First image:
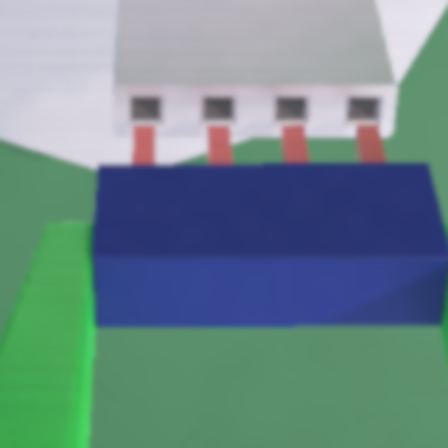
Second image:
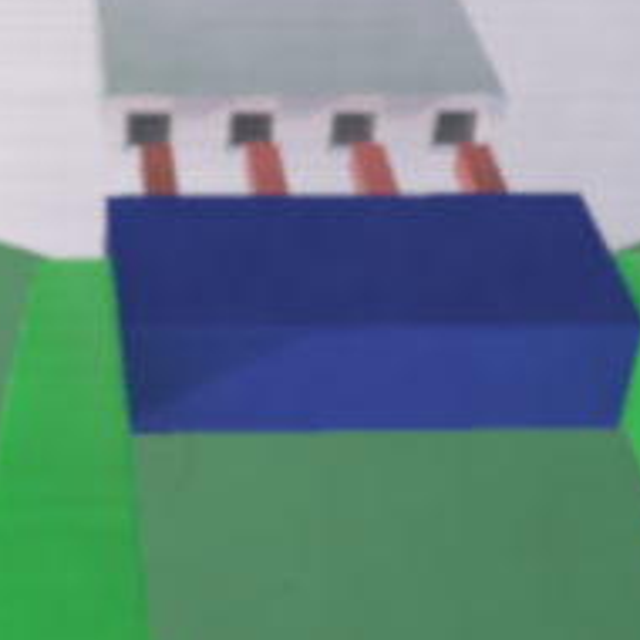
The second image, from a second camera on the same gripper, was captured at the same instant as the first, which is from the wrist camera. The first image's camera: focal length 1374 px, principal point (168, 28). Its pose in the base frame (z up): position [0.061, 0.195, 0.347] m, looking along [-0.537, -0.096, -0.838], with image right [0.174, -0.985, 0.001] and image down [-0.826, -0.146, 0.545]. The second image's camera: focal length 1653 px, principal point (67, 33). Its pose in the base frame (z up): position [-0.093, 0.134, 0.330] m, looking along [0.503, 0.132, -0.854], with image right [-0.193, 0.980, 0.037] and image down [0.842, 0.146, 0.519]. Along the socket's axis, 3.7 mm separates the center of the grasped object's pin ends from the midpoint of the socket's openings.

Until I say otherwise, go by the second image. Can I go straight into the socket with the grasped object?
Yes. It's lined up and straight, so guide it straight in.
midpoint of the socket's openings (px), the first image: (254, 111)
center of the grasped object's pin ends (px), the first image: (255, 134)
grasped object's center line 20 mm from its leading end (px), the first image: (267, 261)
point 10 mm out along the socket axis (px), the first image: (259, 168)
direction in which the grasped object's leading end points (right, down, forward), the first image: [0.00, -0.54, 0.84]
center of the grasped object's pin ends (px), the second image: (313, 156)
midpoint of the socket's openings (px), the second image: (304, 132)
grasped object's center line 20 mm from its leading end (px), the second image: (362, 335)
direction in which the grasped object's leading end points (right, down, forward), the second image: [-0.03, -0.52, 0.85]
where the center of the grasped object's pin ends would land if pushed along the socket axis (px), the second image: (305, 129)
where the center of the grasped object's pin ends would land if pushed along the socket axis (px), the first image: (253, 113)
